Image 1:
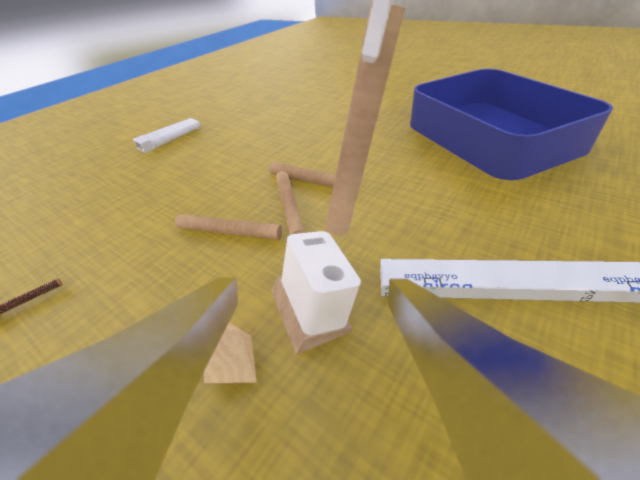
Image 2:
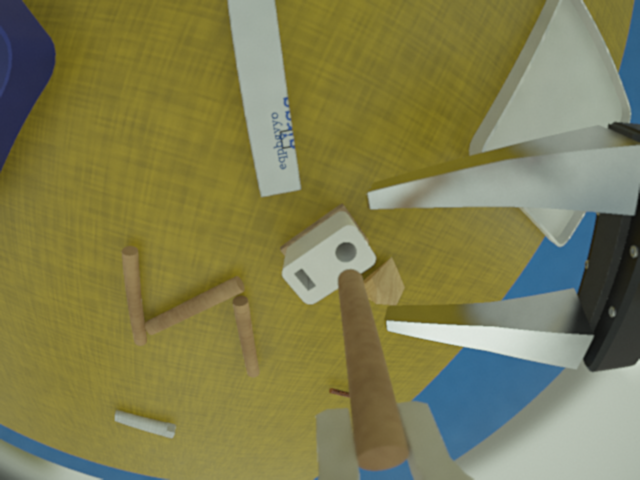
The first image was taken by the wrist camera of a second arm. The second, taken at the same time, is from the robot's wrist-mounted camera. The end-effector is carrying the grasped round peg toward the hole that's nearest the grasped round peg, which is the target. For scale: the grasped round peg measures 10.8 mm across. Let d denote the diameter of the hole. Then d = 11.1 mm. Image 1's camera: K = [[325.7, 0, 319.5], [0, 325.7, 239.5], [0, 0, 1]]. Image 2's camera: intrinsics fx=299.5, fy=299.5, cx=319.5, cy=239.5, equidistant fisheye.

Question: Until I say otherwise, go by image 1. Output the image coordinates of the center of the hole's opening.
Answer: [333, 272]

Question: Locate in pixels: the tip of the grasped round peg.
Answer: [336, 228]

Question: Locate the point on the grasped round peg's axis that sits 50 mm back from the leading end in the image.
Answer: [363, 114]

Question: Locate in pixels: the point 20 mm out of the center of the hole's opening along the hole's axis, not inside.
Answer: [341, 240]

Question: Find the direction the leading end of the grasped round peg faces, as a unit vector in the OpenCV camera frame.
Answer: [-0.16, 0.82, 0.55]

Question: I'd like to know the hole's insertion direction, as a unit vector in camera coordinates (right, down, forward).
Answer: [-0.17, 0.79, 0.59]

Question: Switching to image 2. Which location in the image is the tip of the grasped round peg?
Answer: [349, 280]

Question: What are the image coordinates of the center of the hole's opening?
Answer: [346, 252]

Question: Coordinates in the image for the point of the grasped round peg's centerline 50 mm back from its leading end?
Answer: [364, 358]

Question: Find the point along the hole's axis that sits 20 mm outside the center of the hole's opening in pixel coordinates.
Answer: [351, 268]

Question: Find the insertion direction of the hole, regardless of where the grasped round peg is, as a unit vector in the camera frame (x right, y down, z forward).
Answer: [-0.05, -0.30, 0.95]

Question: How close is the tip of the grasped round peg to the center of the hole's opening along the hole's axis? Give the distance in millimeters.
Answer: 25 mm

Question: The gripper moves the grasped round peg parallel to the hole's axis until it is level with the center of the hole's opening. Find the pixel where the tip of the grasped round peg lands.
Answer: [343, 259]

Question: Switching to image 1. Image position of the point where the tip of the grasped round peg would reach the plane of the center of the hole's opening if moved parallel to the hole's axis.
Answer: [326, 269]

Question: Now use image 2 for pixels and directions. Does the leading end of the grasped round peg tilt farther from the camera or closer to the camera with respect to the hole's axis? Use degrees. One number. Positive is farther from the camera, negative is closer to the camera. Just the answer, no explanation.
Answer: 0

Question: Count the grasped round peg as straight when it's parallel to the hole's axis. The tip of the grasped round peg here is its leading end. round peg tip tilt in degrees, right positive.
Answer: 3

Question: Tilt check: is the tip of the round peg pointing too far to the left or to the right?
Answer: right

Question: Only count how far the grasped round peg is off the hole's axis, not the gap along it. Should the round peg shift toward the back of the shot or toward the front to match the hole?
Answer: Toward the front

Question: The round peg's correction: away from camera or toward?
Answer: Toward the camera.
